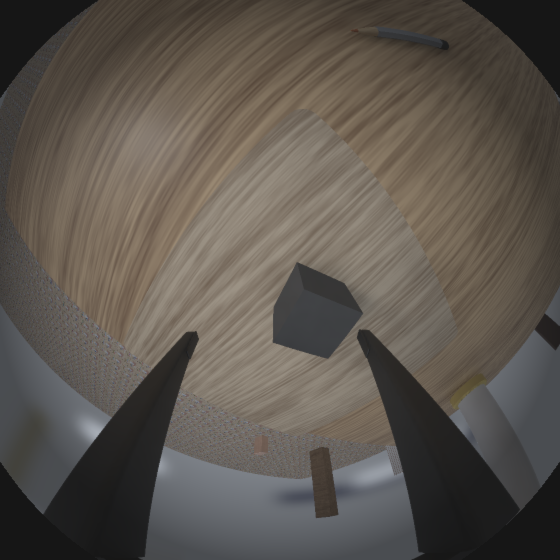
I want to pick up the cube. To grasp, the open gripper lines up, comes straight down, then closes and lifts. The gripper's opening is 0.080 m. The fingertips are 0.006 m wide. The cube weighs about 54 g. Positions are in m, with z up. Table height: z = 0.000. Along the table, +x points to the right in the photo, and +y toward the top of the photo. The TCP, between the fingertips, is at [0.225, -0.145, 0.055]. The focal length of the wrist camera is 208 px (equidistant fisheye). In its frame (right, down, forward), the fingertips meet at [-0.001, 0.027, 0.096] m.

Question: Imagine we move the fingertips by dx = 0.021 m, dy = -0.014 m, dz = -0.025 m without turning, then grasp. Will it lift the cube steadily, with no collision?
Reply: Yes.

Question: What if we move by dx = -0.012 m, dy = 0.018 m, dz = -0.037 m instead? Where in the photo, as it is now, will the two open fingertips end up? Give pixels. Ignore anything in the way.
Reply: [193, 272] and [324, 270]

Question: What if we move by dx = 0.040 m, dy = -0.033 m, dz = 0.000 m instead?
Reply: [277, 378] and [400, 365]

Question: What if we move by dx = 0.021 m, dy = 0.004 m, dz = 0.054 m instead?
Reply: [213, 439] and [448, 407]
